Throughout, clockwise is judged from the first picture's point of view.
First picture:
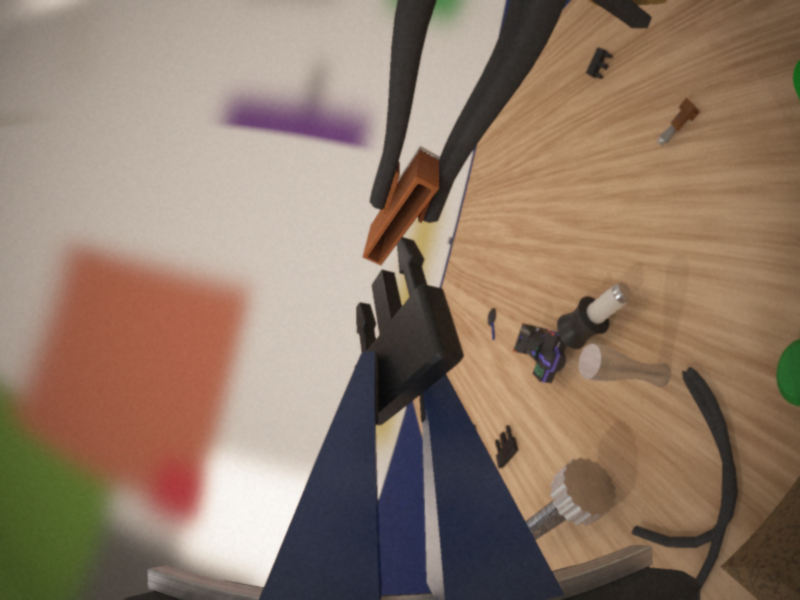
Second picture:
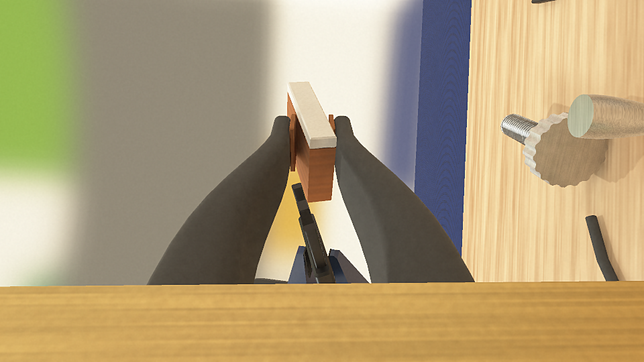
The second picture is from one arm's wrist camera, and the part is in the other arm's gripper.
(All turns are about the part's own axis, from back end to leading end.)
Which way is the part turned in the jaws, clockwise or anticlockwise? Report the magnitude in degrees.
clockwise, 26 degrees
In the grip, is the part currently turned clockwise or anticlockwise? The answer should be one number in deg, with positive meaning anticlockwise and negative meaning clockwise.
-26
